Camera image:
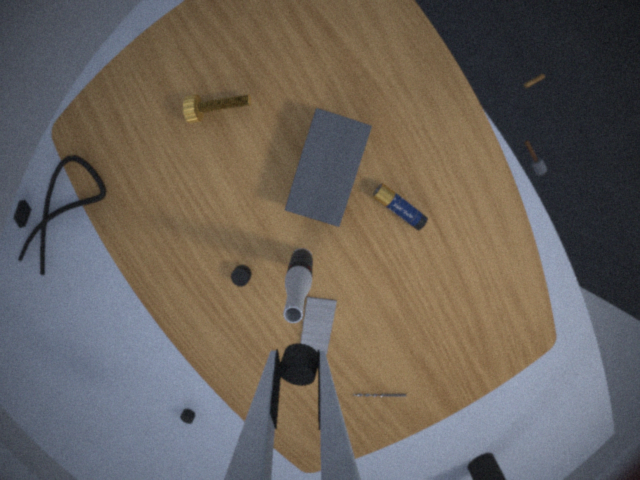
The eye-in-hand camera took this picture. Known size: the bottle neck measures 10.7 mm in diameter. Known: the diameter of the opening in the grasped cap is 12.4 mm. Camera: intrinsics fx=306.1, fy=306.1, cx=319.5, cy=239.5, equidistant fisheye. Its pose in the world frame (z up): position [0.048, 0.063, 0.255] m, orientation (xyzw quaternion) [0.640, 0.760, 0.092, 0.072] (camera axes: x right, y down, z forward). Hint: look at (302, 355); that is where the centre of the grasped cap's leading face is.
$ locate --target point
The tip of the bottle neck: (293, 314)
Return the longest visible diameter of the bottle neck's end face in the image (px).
19

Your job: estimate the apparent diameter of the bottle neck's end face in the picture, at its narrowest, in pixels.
17

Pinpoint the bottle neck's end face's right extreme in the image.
(302, 316)

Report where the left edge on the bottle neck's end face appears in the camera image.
(283, 313)

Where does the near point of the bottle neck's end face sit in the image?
(293, 306)

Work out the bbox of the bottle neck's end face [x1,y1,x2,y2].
[283, 306, 302, 323]

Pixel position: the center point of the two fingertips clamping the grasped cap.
(298, 359)

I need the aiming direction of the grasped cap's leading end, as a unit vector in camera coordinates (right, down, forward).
[0.18, -0.45, 0.87]

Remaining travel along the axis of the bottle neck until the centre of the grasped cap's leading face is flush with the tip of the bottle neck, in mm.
31 mm

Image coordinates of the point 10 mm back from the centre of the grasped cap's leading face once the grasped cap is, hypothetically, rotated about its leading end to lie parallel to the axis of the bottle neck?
(301, 368)

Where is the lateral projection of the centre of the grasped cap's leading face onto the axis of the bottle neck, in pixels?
(288, 345)

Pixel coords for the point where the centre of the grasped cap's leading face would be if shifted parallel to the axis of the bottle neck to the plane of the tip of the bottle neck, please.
(304, 323)

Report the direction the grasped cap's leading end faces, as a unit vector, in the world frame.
[-0.27, 0.14, -0.95]

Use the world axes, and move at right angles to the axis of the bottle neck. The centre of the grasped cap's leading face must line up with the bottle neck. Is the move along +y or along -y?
-y

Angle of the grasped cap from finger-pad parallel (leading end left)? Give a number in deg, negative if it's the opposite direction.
-11

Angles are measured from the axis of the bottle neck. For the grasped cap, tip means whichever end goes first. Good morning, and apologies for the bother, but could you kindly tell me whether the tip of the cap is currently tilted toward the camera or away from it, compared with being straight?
Toward

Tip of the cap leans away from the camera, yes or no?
No

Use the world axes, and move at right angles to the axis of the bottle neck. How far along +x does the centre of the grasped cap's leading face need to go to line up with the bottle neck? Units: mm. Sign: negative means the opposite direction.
-4

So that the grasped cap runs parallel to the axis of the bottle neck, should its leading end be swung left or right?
left

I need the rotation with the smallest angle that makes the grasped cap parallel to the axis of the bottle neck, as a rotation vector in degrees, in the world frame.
[-8, -16, 0]

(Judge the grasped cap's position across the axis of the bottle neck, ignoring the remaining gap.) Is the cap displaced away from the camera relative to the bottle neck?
Yes
